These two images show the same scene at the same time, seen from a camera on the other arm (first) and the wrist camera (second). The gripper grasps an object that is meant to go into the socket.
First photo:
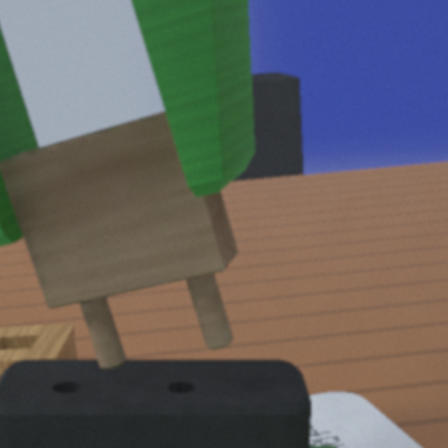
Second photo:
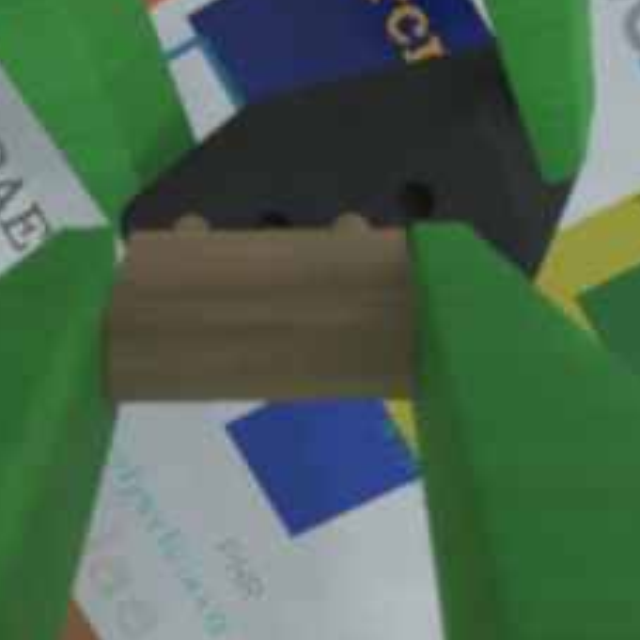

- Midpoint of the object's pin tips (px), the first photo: (166, 356)
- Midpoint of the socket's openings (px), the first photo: (124, 387)
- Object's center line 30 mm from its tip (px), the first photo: (102, 154)
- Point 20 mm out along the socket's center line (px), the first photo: (121, 255)
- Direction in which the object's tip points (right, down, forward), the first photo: [0.29, 0.93, 0.22]
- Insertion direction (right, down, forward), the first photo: [0.00, 0.96, 0.28]
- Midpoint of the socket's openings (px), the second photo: (343, 215)
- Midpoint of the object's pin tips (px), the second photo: (271, 231)
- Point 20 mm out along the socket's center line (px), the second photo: (287, 286)
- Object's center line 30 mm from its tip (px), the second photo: (262, 344)
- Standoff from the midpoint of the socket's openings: 5 mm
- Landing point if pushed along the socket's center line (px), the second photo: (286, 213)
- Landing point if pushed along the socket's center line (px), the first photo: (166, 391)
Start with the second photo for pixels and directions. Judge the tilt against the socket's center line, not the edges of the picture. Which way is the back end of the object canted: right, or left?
It's canted right.
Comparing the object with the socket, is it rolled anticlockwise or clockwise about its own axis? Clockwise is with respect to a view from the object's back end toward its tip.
Clockwise
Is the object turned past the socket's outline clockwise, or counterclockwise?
clockwise
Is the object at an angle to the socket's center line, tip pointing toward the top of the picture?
No
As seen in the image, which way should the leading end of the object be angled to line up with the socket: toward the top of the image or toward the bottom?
top
